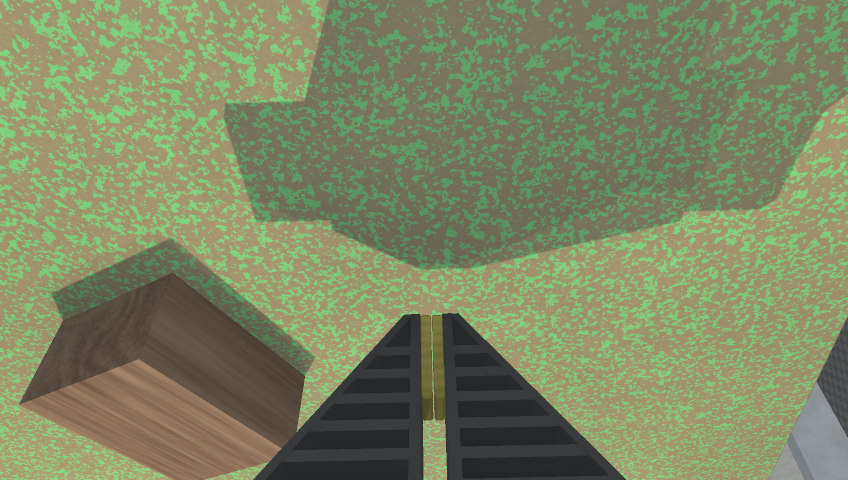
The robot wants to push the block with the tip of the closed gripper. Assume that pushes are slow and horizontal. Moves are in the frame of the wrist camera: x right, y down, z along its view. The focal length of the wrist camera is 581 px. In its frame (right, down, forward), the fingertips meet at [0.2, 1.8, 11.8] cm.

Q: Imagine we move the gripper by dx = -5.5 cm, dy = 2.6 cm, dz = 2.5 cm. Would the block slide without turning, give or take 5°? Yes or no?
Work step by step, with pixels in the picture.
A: The push goes from [431, 327] to [208, 417].
In the picture, it goes mostly left.
The center of mass is at [179, 388]. Projected to the push's height, it's at [175, 400].
The push's line passes below the center of mass.
Pushing left, below the center of mass, turns it clockwise.
Answer: No

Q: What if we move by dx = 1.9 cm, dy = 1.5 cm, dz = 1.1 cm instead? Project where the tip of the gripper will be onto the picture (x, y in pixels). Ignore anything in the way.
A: [515, 386]

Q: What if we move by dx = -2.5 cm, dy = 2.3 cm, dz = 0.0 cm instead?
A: [311, 438]

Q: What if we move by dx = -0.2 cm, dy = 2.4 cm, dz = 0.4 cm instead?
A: [419, 439]
